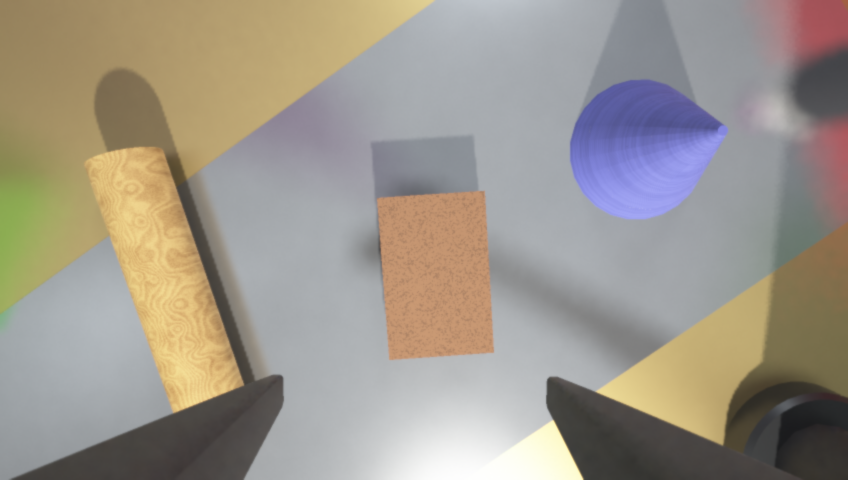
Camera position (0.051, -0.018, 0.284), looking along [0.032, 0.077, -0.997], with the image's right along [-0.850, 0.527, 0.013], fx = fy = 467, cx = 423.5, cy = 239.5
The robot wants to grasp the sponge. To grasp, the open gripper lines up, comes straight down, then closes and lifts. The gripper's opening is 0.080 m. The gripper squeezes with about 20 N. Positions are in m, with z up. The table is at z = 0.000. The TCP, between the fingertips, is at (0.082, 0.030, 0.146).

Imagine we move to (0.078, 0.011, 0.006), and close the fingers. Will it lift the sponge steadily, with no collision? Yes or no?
No
